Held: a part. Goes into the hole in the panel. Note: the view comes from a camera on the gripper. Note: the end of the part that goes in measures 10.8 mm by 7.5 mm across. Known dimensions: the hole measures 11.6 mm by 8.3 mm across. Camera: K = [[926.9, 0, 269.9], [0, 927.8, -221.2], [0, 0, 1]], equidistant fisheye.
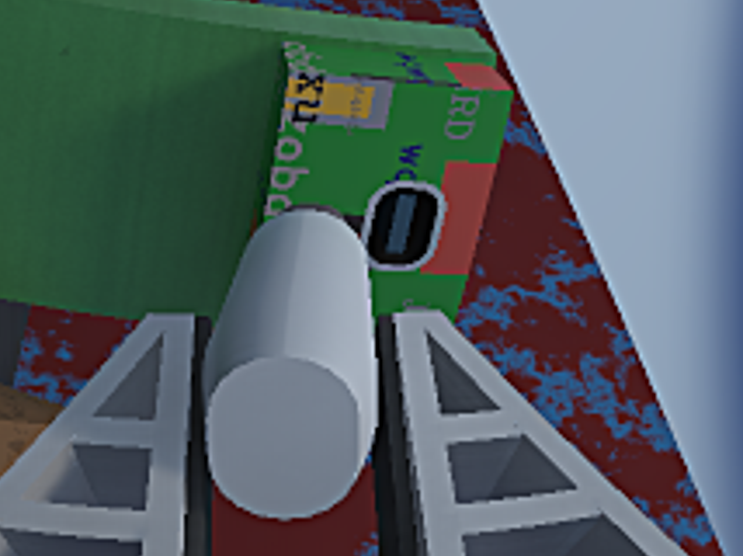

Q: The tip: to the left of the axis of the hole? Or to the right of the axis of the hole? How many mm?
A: Left, 11 mm
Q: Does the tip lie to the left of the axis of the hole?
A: Yes
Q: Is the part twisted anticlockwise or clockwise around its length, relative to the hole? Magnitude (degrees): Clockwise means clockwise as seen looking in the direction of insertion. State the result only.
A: Anticlockwise, 9°
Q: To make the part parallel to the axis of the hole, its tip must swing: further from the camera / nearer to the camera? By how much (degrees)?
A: Nearer, 17°
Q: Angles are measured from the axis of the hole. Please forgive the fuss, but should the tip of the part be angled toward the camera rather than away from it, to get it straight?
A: Yes
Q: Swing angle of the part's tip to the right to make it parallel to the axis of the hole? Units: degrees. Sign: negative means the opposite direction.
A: -4
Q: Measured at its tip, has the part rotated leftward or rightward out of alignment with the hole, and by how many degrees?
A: Rightward, 4°
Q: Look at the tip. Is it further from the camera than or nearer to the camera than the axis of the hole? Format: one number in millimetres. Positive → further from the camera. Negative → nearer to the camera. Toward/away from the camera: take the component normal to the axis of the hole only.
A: -13
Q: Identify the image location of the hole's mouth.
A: (402, 227)
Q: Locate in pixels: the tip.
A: (309, 253)
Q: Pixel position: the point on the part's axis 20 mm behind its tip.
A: (300, 318)
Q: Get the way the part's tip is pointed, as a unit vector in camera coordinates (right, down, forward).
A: [0.08, 0.23, 0.97]
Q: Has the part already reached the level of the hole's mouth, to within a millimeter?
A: No
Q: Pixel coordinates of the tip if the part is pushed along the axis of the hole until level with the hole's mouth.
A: (289, 168)
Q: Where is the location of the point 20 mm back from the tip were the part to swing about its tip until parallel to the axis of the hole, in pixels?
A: (337, 369)
